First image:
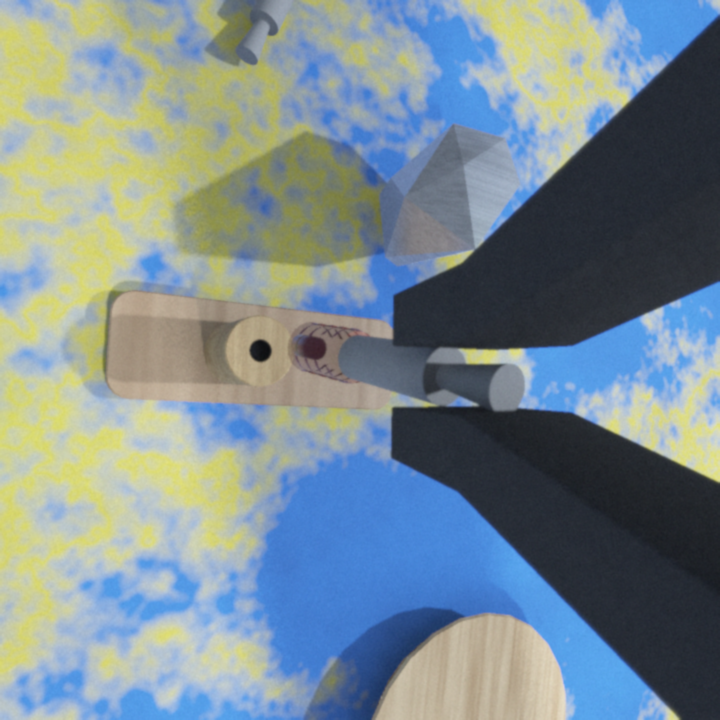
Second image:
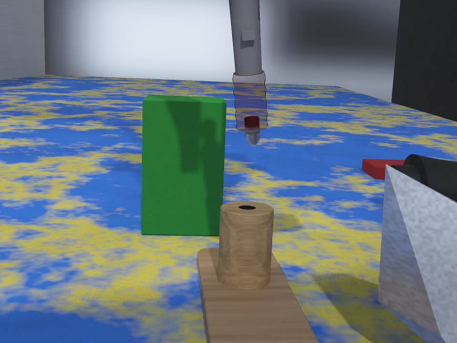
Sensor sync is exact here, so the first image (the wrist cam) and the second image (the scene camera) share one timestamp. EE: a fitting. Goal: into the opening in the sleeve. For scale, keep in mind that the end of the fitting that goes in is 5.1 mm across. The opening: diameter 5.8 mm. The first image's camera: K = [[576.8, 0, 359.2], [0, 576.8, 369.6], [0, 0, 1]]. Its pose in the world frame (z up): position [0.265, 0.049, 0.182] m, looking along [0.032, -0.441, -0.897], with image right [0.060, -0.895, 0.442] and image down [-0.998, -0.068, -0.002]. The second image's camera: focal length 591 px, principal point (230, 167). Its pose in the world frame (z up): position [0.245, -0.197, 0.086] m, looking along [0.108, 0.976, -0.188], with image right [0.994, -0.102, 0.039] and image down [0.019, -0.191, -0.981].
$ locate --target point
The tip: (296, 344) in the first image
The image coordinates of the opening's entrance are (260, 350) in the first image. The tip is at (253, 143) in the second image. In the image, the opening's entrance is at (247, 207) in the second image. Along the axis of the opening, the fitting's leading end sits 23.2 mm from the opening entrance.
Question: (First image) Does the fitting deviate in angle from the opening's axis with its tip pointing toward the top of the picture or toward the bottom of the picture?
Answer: up
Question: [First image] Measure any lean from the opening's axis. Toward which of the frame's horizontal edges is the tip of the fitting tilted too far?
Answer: Toward the top edge
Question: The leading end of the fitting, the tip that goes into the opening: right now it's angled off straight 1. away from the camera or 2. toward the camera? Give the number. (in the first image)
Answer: 2
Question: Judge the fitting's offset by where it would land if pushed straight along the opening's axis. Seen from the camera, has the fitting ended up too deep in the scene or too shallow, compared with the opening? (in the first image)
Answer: Too deep
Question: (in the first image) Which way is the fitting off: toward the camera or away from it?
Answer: Away from the camera, 1.8 mm.
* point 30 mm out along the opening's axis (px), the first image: (299, 346)
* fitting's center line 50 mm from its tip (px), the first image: (445, 376)
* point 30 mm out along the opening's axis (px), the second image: (251, 123)
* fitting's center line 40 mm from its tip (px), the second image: (245, 25)
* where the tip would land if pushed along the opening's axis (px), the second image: (250, 208)
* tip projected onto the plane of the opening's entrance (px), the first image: (266, 348)
